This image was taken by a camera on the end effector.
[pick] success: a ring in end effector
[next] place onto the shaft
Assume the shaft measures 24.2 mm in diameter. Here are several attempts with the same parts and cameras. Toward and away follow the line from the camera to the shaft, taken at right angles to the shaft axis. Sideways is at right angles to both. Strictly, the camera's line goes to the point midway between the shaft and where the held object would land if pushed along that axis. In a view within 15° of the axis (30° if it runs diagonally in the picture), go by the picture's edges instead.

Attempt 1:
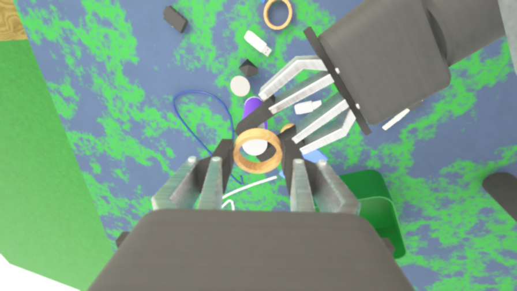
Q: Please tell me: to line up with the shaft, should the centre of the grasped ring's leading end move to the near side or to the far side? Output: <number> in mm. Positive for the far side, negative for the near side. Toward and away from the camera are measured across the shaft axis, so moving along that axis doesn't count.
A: 6

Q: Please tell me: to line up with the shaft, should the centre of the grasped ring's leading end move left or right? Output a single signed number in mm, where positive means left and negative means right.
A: 3

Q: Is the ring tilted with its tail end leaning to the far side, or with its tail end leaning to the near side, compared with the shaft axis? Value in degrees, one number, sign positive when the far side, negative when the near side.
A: 13

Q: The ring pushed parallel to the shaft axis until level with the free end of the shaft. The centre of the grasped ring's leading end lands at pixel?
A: (257, 138)

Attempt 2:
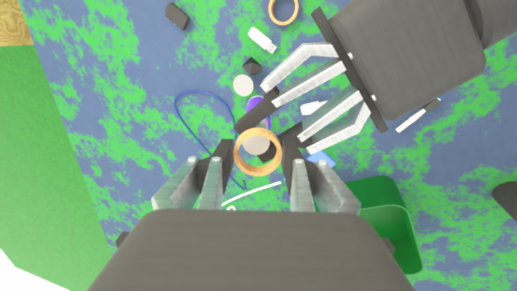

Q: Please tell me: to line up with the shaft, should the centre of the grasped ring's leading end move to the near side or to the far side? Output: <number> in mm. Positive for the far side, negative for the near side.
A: -6

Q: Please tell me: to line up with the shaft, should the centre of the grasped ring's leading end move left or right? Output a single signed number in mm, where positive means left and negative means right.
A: 2

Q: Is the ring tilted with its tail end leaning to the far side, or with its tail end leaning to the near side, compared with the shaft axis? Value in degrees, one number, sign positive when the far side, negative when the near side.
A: 0

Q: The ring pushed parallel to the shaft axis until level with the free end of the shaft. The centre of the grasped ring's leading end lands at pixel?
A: (257, 148)

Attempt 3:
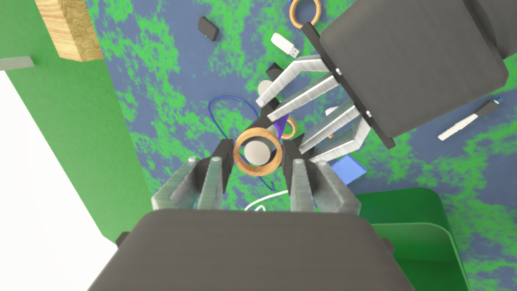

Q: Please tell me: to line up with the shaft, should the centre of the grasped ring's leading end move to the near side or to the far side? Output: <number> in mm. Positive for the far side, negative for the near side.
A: 7

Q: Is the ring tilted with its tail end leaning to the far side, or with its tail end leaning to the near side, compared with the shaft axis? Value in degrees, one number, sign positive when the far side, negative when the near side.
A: -7

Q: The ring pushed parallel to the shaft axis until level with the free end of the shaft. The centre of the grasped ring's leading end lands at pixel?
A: (259, 147)

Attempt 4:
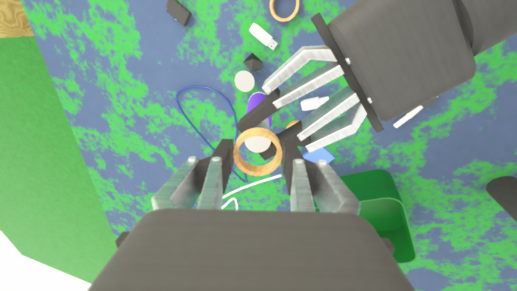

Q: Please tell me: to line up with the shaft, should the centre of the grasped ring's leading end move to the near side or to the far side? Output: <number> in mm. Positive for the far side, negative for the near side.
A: -3

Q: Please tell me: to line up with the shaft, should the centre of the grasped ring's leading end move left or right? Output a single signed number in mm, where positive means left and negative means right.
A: 0

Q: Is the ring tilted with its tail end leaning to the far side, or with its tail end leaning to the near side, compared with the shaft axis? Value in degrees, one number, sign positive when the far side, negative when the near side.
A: 0

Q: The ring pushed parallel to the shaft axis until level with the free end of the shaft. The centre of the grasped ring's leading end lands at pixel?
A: (258, 143)

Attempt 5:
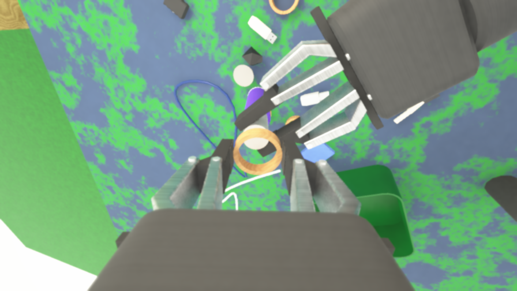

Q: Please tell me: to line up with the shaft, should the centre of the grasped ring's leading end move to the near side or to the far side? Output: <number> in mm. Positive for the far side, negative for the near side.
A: -5

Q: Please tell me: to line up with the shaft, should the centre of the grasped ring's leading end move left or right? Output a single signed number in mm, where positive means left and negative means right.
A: 2

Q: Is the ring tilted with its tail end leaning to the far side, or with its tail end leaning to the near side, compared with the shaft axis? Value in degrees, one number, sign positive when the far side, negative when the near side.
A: 4

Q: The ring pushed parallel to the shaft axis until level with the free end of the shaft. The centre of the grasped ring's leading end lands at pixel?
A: (258, 142)

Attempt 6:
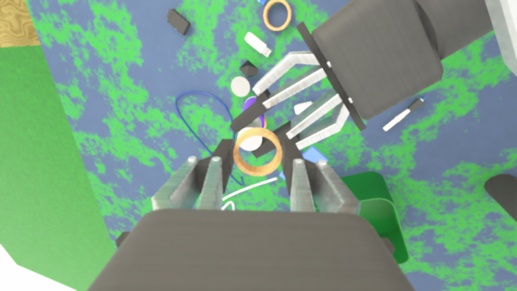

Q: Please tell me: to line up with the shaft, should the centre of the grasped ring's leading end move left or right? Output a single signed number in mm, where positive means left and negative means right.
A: 8

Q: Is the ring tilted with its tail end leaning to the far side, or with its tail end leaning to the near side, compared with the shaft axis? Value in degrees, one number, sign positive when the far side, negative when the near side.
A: 0

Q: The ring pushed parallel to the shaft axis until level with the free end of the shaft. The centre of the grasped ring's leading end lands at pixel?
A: (258, 139)

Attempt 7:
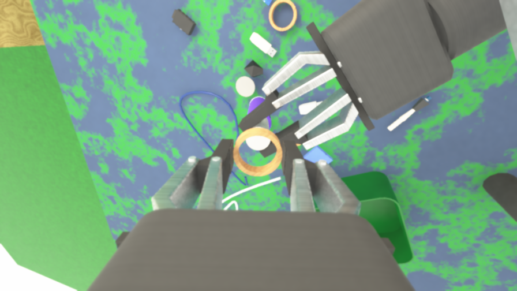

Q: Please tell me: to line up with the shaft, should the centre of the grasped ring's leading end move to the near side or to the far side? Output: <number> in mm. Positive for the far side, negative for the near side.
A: 0

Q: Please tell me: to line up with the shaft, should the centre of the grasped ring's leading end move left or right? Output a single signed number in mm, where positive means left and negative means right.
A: 0

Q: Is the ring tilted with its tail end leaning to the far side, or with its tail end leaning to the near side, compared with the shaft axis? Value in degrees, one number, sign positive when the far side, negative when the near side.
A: 0

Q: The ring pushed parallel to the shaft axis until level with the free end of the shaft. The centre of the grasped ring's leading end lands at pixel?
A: (258, 138)

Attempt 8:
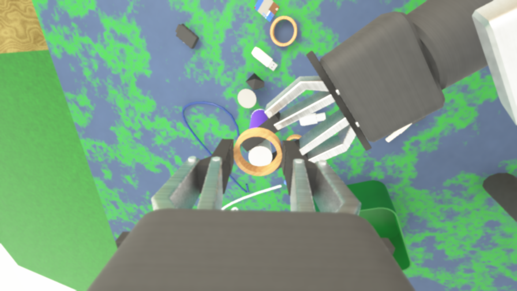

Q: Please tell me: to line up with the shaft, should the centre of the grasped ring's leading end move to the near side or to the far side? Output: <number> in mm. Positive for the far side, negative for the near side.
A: 21

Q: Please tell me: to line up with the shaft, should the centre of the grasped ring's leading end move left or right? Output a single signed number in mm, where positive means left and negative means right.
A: -2

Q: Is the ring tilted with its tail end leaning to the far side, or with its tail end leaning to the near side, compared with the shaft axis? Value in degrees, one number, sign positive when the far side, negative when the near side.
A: 3

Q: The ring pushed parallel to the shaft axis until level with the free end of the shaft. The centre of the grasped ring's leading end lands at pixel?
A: (258, 137)
